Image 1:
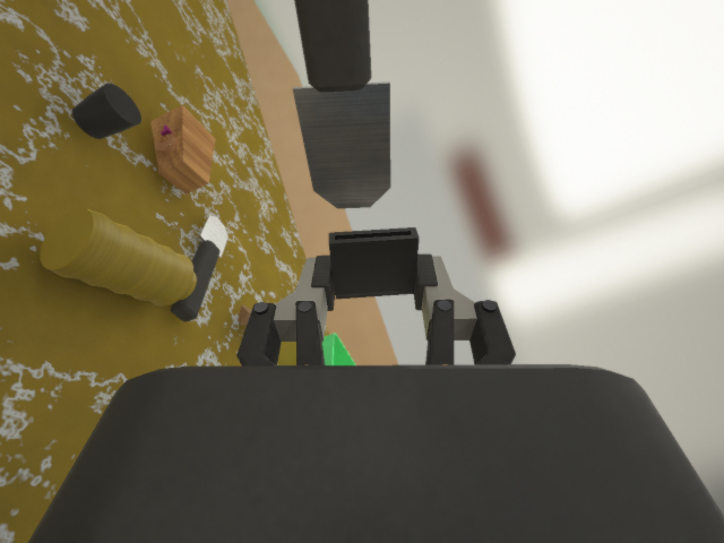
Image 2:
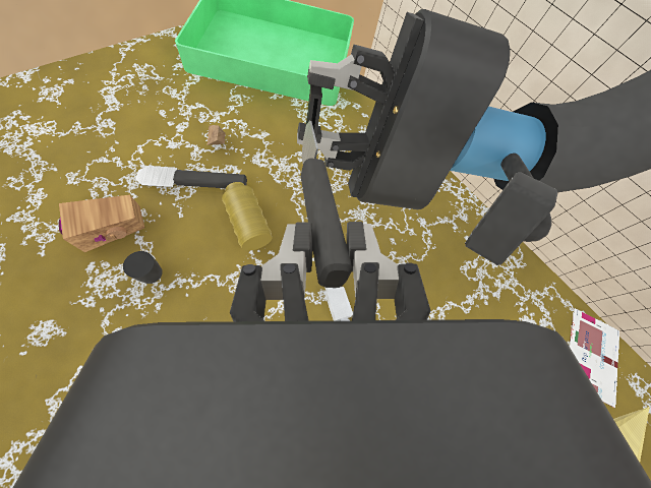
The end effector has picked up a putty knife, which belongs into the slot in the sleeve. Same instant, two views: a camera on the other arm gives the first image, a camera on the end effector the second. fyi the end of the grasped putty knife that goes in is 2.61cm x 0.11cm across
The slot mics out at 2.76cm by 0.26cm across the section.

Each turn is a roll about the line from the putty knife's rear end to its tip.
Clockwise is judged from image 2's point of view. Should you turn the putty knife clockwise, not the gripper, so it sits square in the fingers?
No
